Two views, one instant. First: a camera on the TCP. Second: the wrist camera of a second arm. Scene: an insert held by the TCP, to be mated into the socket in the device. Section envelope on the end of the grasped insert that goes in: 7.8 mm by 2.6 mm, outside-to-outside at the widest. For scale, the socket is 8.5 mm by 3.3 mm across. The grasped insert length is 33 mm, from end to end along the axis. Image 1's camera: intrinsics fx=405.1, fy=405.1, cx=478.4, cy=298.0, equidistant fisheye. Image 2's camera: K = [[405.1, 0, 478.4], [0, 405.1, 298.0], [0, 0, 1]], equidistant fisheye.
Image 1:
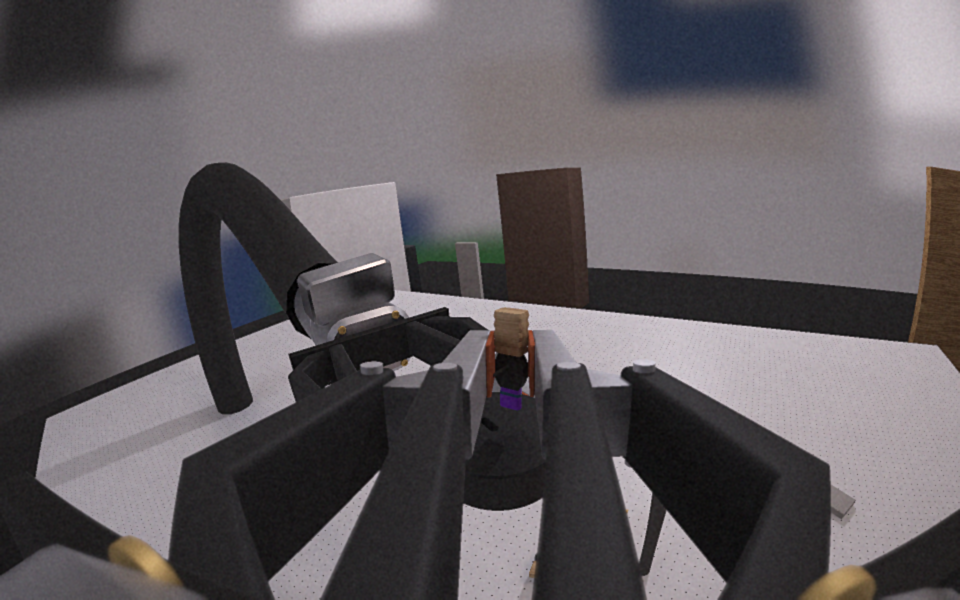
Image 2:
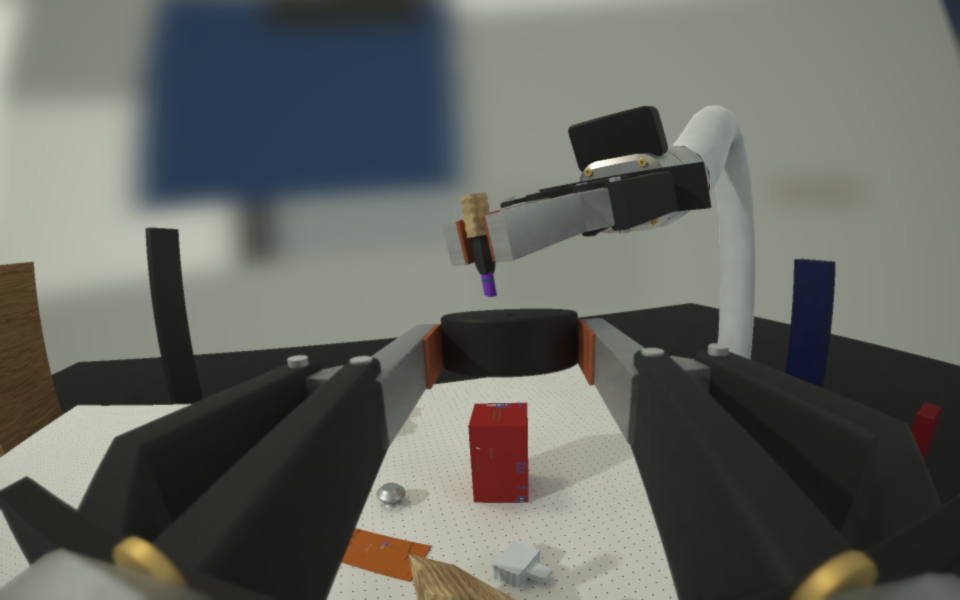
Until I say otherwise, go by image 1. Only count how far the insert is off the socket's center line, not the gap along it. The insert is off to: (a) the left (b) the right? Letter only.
b

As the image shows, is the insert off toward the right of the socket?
Yes

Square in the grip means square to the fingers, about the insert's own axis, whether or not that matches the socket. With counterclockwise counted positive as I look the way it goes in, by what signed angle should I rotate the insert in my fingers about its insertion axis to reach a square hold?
29°

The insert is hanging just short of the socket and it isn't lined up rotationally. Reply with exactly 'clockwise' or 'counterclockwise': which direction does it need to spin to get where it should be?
clockwise

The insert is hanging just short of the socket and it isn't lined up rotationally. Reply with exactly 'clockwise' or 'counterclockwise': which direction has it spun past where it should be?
counterclockwise

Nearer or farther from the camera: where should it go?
nearer

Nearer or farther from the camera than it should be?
farther

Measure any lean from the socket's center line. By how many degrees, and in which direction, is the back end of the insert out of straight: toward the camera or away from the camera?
10°, away from the camera

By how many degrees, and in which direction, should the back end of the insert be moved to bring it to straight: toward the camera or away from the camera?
10°, toward the camera

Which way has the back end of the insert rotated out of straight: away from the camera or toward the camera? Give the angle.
Away from the camera, 10°

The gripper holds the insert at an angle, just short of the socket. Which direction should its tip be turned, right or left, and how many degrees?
Right, 2 degrees

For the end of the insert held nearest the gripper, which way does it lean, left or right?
right
